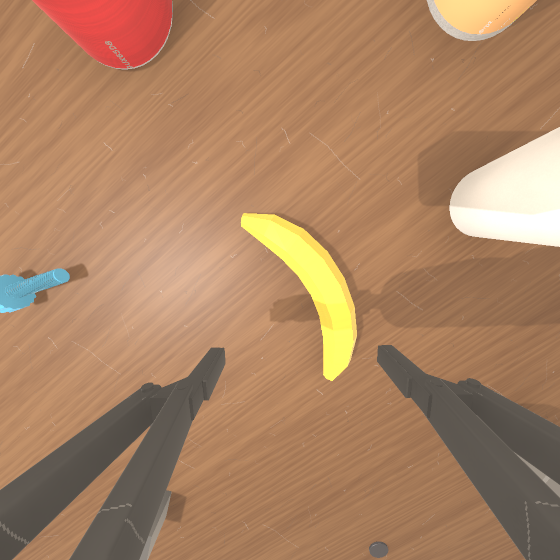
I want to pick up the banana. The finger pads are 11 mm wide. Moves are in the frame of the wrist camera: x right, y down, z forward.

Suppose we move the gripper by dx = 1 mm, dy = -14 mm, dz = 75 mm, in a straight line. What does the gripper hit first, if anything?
The banana
